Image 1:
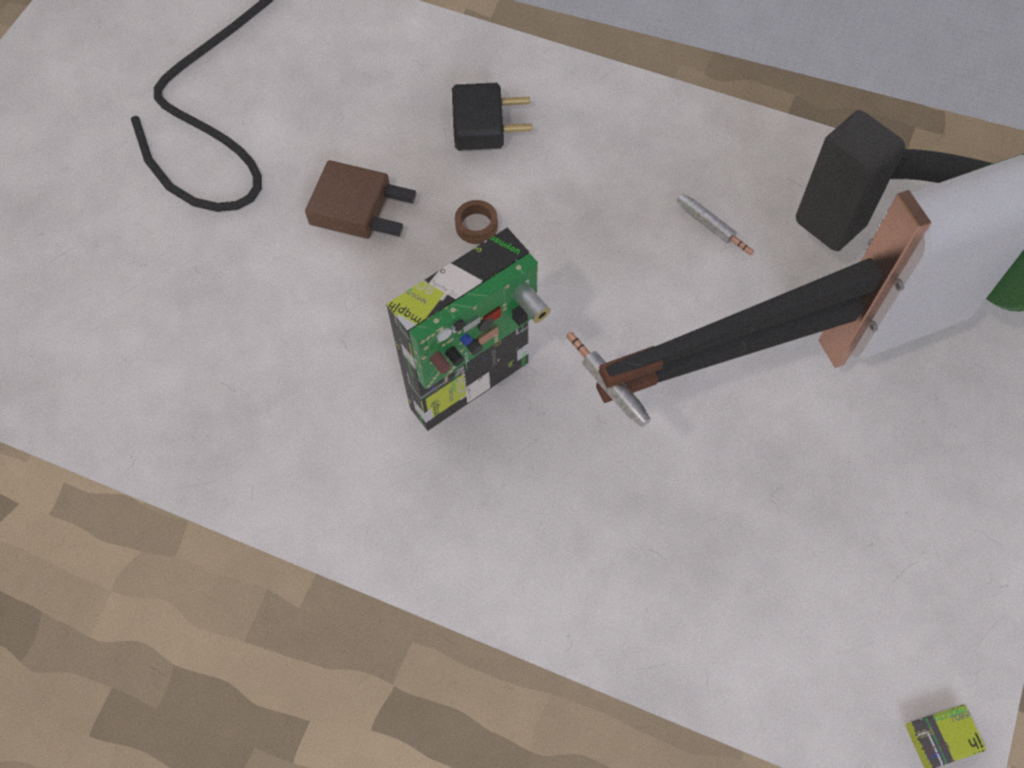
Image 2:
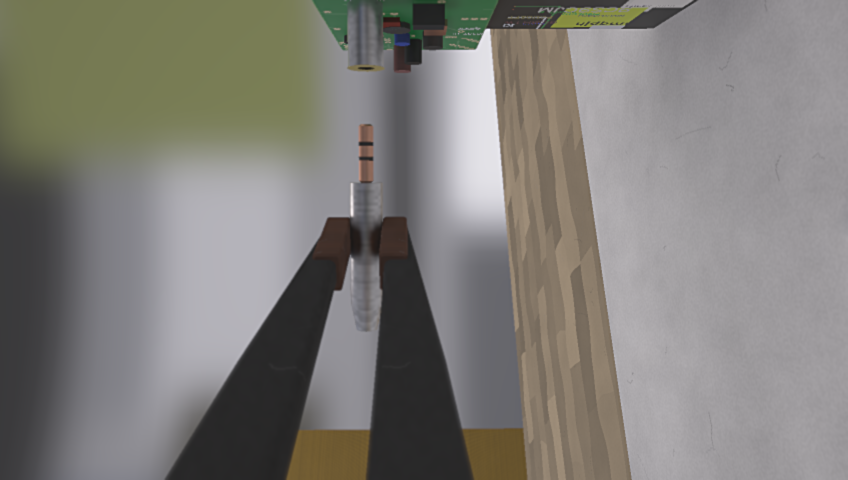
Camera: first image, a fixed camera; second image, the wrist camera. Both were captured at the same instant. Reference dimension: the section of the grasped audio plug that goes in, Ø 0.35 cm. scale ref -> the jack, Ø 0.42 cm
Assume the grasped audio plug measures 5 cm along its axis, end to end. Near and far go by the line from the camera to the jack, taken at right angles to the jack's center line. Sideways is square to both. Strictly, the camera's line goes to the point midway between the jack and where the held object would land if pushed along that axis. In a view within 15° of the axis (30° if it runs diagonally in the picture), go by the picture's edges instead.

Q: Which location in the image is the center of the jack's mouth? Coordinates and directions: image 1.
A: [542, 315]
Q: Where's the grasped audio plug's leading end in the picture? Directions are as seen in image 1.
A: [568, 333]
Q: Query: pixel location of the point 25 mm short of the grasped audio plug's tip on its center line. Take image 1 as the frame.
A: [606, 377]
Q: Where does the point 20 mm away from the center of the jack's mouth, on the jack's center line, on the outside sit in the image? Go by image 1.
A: [571, 348]
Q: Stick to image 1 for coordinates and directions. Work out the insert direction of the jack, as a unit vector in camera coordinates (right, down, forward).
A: [-0.60, -0.72, 0.35]
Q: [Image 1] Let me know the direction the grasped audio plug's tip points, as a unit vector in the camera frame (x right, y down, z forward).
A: [-0.59, -0.72, 0.37]
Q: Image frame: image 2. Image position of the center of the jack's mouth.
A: [366, 68]
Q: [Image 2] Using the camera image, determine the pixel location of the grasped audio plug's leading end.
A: [365, 124]
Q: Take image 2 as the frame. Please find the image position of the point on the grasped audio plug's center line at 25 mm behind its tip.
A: [366, 227]
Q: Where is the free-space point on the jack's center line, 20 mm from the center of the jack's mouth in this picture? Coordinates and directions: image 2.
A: [367, 151]
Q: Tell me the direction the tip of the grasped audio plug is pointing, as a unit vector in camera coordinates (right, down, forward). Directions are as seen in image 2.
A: [0.01, -0.99, -0.13]
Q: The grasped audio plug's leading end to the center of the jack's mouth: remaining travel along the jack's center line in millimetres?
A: 13.7 mm
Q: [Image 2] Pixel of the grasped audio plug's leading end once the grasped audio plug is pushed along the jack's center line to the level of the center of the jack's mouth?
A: [365, 65]
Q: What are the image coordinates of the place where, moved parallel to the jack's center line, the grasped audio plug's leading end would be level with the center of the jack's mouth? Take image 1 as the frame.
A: [548, 311]
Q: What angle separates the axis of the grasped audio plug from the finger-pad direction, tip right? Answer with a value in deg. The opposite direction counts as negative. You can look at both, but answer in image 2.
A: 1
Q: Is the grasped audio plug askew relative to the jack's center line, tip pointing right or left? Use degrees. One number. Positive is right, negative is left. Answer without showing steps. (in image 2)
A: 1
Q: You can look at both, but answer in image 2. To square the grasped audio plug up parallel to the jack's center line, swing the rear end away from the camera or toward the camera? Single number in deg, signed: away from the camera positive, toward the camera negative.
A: -1
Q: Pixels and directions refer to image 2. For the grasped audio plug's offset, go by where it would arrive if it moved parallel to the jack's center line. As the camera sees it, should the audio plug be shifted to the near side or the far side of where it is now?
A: the far side
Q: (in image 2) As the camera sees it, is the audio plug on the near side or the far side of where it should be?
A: the near side
